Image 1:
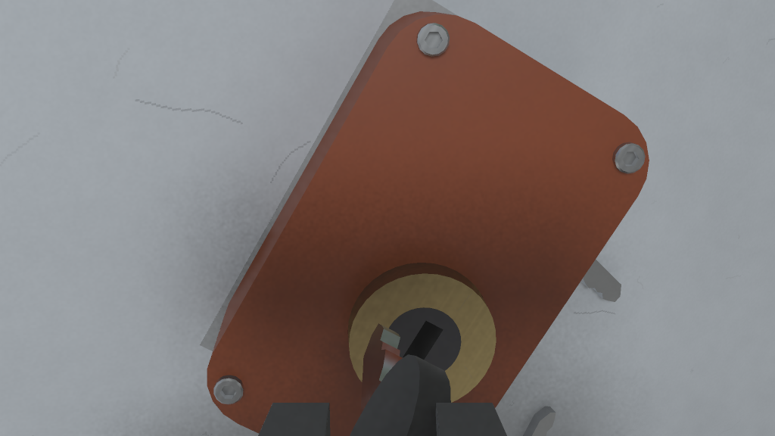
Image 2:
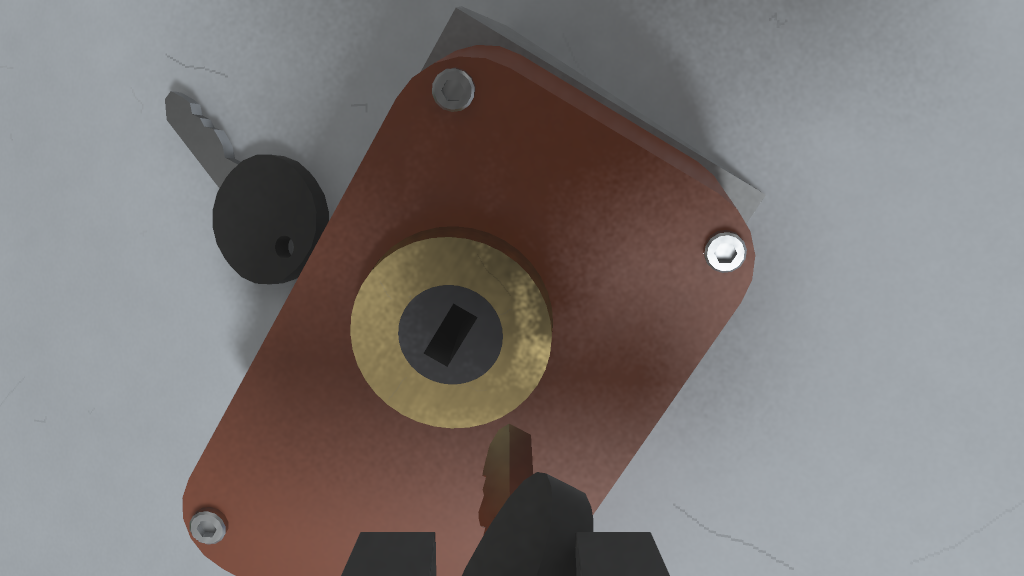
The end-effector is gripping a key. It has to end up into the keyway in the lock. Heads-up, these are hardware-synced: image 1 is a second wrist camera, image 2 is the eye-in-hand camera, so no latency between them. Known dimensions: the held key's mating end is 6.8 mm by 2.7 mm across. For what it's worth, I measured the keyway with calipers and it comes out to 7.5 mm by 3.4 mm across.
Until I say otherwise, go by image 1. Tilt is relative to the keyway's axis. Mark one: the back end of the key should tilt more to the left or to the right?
right
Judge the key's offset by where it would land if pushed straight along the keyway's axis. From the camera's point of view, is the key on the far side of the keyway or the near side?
The near side
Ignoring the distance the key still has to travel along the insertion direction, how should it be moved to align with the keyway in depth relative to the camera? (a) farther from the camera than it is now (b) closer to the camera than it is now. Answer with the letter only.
a
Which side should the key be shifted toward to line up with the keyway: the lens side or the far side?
the far side
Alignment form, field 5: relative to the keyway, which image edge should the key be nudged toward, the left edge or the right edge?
Right edge
